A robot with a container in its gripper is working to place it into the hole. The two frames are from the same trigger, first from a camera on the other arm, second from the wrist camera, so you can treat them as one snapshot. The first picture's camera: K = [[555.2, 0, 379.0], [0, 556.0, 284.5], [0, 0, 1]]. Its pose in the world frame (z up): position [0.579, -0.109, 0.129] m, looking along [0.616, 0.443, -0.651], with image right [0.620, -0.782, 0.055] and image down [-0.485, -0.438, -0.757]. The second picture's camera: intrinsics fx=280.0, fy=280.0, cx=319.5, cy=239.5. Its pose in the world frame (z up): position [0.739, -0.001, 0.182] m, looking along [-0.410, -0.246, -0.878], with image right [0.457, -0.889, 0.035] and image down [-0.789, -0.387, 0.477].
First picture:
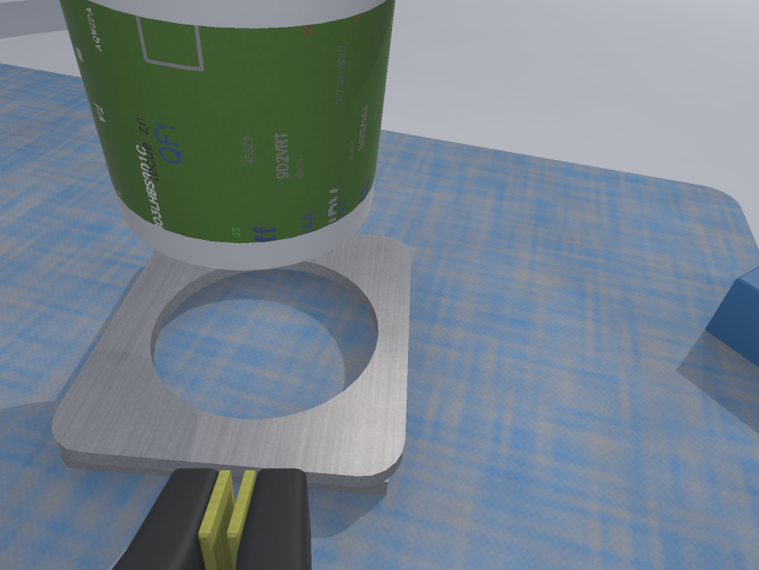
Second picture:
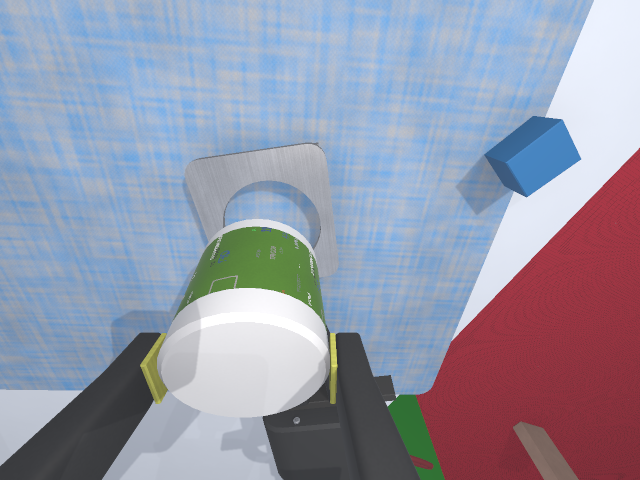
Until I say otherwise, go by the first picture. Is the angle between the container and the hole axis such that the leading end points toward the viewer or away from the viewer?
away

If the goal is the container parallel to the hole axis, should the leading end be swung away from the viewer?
no

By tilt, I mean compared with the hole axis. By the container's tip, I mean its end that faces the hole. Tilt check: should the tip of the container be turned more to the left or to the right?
right

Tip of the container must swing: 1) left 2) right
2
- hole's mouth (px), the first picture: [267, 326]
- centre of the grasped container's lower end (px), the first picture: [251, 191]
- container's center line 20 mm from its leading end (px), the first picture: [245, 115]
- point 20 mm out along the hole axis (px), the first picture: [262, 274]
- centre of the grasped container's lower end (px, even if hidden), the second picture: [261, 265]
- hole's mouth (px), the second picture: [272, 228]
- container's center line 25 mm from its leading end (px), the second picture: [257, 299]
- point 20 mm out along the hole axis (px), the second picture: [268, 242]
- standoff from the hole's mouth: 46 mm
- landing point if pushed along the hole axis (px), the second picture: [271, 228]
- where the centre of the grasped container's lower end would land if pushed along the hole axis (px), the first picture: [265, 326]
